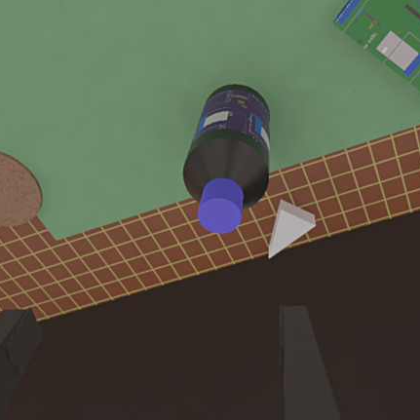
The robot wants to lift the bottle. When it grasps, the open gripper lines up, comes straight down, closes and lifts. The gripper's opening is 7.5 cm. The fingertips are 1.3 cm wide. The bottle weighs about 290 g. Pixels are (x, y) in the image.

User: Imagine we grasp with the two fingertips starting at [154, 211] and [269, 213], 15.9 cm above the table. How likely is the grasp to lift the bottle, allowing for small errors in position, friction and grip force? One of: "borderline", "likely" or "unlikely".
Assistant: likely
